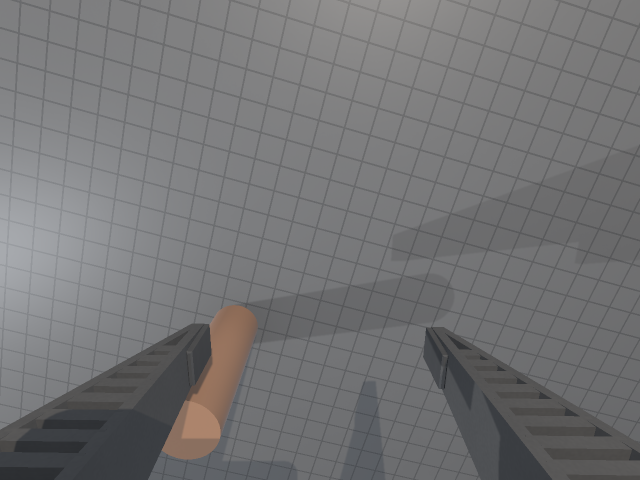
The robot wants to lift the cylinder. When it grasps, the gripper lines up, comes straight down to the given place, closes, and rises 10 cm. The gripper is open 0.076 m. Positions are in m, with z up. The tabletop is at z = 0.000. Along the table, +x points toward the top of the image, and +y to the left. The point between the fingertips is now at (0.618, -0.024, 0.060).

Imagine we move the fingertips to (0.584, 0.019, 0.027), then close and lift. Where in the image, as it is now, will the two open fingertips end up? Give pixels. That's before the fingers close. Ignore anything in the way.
(147, 368) and (308, 370)

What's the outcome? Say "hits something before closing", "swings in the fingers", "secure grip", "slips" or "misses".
secure grip
